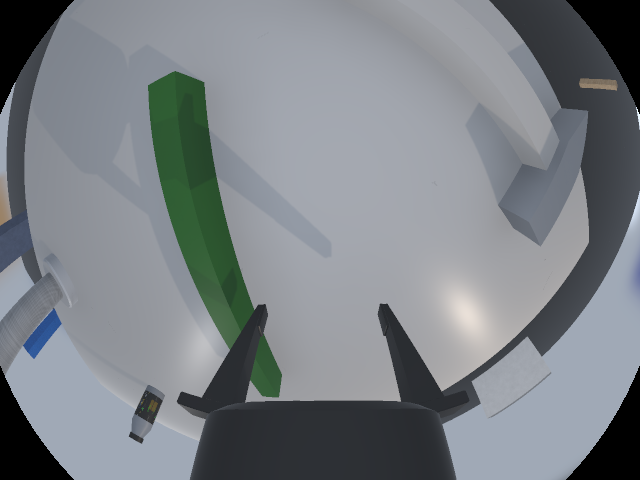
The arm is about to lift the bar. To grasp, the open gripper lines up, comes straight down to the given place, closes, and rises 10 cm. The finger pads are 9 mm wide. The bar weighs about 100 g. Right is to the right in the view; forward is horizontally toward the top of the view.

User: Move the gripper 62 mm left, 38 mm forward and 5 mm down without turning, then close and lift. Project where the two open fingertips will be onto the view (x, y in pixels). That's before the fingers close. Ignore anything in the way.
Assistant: (164, 245) and (262, 246)

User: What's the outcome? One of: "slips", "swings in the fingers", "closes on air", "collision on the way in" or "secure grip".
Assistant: secure grip

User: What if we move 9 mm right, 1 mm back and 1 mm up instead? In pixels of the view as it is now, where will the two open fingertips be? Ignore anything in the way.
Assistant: (281, 312) and (392, 310)

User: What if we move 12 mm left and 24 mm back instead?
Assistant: (254, 333) and (353, 335)

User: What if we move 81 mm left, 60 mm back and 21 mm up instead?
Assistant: (180, 368) and (253, 383)
